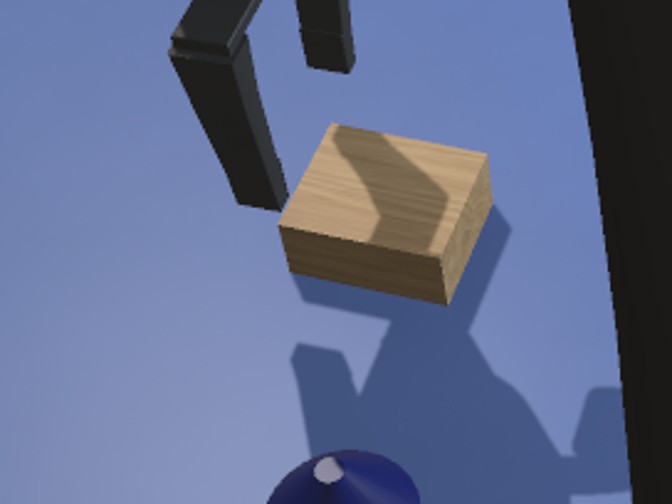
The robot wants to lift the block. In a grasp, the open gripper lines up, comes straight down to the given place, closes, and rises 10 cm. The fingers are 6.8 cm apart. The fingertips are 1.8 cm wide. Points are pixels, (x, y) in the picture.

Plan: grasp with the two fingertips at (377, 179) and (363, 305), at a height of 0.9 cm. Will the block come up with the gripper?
No
